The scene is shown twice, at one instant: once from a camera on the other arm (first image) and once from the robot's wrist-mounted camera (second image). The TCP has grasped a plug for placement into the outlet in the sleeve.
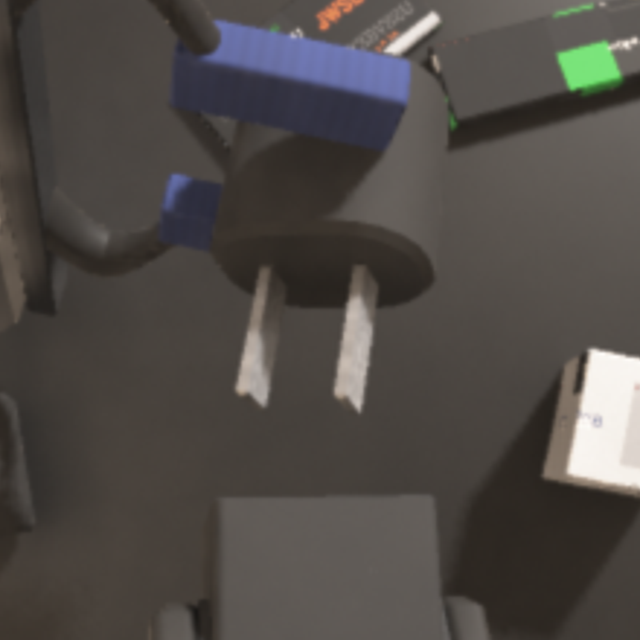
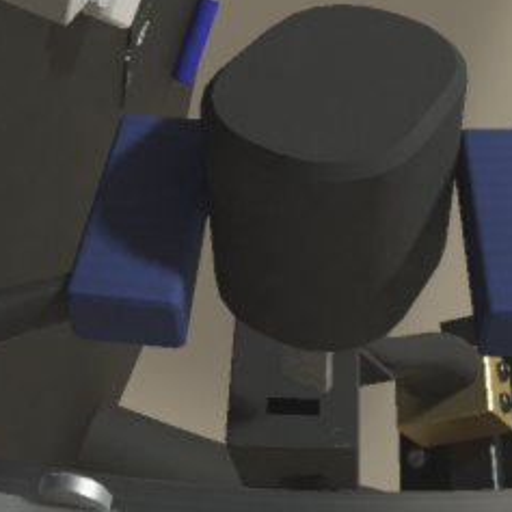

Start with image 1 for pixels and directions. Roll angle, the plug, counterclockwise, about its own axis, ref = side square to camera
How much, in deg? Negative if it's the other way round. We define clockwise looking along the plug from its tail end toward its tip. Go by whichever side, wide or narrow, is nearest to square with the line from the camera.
-22

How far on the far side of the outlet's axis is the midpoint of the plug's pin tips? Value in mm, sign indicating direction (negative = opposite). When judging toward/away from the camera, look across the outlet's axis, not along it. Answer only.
-6

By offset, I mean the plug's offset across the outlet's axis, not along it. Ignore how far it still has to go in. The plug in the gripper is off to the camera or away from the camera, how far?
To the camera, 6 mm.

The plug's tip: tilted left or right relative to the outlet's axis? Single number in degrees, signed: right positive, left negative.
-12

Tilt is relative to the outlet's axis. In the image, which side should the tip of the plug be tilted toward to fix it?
Right

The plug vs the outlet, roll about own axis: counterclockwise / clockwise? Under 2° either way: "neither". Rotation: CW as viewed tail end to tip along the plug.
clockwise

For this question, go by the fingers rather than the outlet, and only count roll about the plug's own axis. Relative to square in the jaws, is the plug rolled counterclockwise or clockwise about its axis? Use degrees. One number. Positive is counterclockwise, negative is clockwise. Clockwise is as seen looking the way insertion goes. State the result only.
-28
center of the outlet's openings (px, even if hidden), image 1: (313, 513)
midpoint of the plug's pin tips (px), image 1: (297, 404)
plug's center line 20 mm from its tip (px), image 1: (322, 259)
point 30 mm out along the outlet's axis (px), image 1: (302, 293)
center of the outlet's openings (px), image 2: (294, 367)
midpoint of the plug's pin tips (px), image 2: (331, 348)
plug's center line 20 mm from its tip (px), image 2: (333, 249)
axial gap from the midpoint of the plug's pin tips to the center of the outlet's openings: 12 mm
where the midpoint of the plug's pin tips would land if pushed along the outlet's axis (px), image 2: (333, 383)
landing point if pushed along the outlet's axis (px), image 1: (301, 503)

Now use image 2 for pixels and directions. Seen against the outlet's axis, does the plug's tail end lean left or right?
right

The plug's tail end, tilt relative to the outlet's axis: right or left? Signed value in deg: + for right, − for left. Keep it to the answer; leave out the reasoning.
+3
